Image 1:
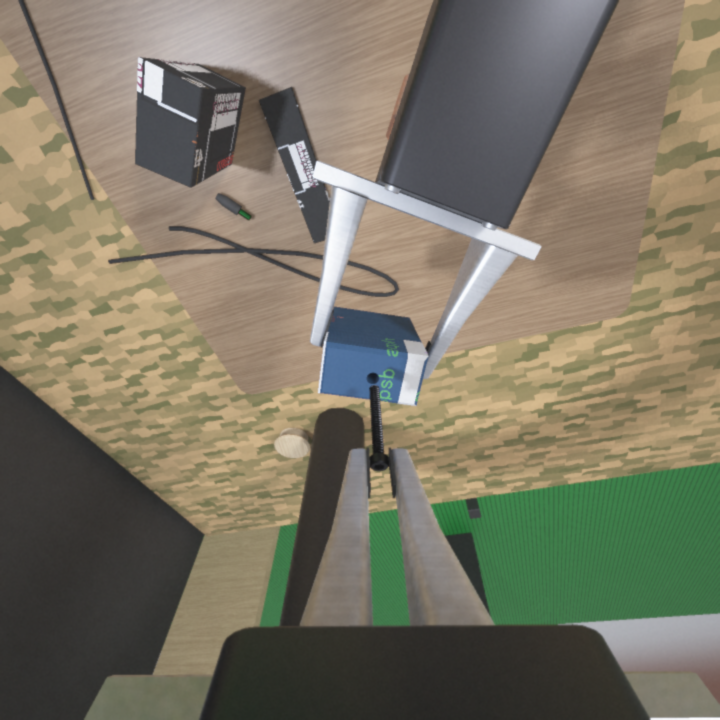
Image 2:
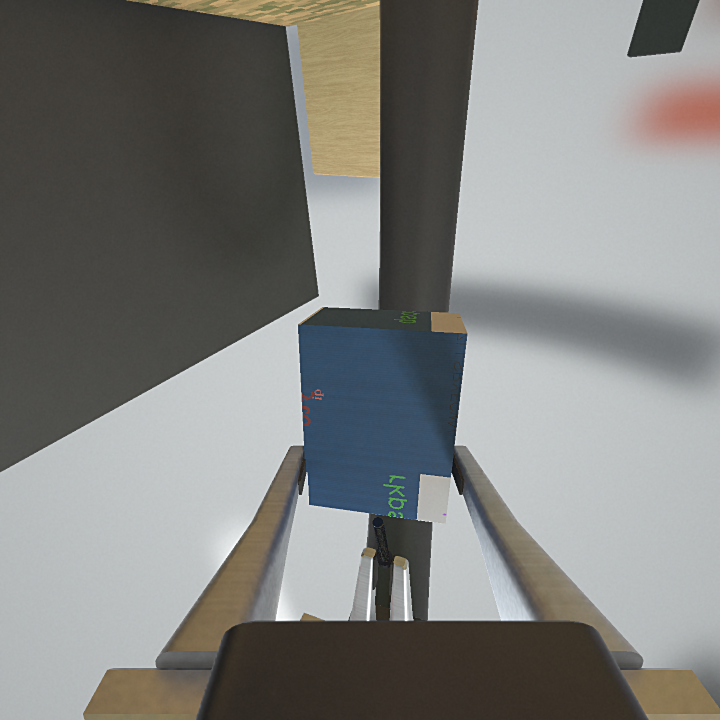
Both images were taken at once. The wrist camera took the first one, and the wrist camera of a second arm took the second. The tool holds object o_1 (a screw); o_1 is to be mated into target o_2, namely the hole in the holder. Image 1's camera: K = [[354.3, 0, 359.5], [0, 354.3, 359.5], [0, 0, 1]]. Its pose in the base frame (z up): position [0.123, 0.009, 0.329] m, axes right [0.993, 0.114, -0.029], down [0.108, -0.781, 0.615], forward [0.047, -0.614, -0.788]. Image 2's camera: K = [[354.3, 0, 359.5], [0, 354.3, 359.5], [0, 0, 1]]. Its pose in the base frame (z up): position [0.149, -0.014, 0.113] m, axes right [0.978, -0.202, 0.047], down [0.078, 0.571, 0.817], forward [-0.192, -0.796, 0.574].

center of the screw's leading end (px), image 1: [374, 388]
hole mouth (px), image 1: [372, 378]
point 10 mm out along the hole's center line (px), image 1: [373, 389]
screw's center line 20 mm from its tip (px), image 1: [377, 432]
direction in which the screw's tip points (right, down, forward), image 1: [-0.02, -0.69, 0.72]
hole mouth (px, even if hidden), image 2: [380, 491]
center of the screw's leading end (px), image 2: [378, 522]
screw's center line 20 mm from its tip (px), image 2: [382, 546]
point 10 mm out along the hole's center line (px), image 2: [379, 514]
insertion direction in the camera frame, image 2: [0.01, -0.94, -0.34]
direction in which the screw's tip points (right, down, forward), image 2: [-0.12, -0.76, -0.63]
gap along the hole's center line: 11.9 mm
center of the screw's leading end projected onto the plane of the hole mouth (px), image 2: [378, 494]
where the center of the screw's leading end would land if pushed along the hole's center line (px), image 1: [373, 374]

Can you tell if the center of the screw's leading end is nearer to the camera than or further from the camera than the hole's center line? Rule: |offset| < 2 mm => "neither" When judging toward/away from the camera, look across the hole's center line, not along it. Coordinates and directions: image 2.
neither

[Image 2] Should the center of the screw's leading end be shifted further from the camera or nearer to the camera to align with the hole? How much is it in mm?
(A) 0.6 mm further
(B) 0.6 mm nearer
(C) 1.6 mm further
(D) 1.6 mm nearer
C

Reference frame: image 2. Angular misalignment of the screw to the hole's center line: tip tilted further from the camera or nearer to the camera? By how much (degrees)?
nearer, 20.4°

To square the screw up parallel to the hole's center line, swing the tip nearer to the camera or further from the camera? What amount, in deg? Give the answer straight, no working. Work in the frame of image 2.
further, 20.4°

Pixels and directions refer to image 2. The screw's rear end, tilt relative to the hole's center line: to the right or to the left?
right

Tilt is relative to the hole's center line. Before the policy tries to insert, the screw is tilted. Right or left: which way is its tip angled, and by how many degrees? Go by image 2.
Left, 6.1 degrees
